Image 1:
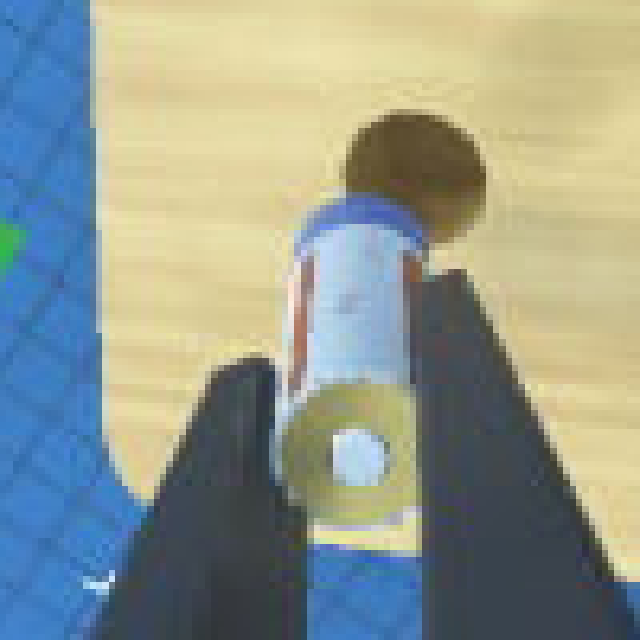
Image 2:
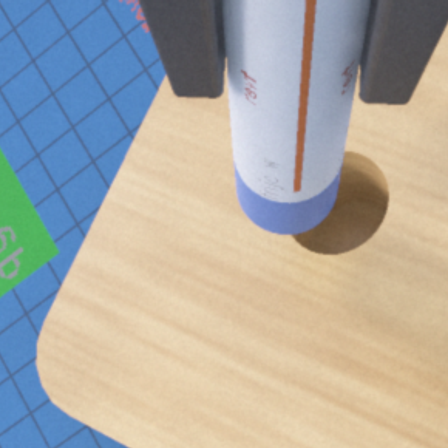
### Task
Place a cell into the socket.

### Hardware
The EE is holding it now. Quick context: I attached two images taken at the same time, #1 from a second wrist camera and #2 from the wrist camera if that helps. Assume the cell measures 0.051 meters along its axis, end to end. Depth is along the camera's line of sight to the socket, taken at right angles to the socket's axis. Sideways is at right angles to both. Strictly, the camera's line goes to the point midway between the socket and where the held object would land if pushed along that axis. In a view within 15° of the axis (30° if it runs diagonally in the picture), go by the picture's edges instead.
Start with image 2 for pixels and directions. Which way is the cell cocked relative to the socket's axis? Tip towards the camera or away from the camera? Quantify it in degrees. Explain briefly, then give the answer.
Tip at (286, 186)
30 mm back along its center line: (293, 56)
If it were straight, that would be at (220, 56)
The difference has a component of 30.3 px towards the camera
At about 8.31 px/mm, that's 30.3 / 8.31 = 3.6 mm
Its rear end leans asin(3.6 / 30) = 7° that way, so its tip points away from the camera
Answer: 7 deg away
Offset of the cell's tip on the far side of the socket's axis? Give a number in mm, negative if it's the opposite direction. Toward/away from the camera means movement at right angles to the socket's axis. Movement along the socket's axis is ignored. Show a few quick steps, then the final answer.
Image 2: tip at (286, 186), socket at (335, 202)
Image 1: tip at (361, 258), socket at (415, 181)
Let g be the gap along the axis, d the offset away from image 2's camera, and s the offset to the right in image 2
s ≈ -5.4 mm
In image 2 it looks 4.9 mm out along the axis: 0.46 g + 0.89 d + 0.04 s = 4.9
In image 1 it looks 9.9 mm out along the axis: 0.42 g - 0.18 d - 0.89 s = 9.9
Solving: g = 11.9 mm, d = -0.4 mm
Answer: -0.4
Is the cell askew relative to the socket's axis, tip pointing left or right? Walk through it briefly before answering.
Tip at (286, 186)
30 mm back along its center line: (293, 56)
If it were straight, that would be at (220, 56)
The difference has a component of 66.4 px right
At about 9.66 px/mm, that's 66.4 / 9.66 = 6.9 mm
Its rear end leans asin(6.9 / 30) = 13° that way, so its tip points left
Answer: left
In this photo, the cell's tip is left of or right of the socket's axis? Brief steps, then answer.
Tip at (286, 186), socket at (335, 202)
Gap along the axis ≈ 11.9 mm
Pushed straight in, it lands at (305, 222)
Its miss has a component of 35.9 px left
Scale that way ≈ 6.71 px/mm
Offset = 35.9 / 6.71 = 5.4 mm
Answer: left
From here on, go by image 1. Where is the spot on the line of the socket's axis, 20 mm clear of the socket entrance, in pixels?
(371, 253)
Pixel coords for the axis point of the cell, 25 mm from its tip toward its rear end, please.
(360, 343)
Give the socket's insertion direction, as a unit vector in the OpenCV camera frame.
[0.13, -0.32, 0.94]
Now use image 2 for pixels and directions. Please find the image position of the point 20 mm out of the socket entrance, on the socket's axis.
(307, 134)
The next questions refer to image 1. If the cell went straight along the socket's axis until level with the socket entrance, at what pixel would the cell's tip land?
(387, 215)
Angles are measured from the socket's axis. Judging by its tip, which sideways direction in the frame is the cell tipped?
Left
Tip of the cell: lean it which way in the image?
Right
